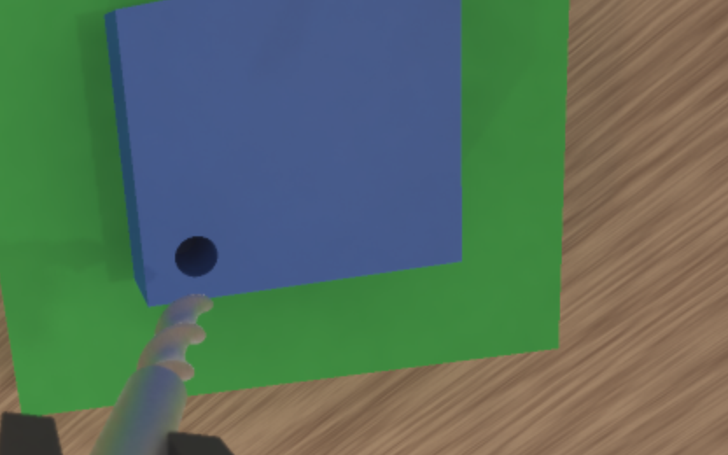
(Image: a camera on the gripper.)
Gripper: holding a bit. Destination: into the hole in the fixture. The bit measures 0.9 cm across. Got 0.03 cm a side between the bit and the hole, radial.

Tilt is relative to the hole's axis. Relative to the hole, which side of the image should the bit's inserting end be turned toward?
Left

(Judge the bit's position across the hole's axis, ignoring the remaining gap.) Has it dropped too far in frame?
Yes

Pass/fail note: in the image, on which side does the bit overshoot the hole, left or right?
Left

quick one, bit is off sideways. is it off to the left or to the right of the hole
to the left

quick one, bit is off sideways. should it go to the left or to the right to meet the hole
to the right
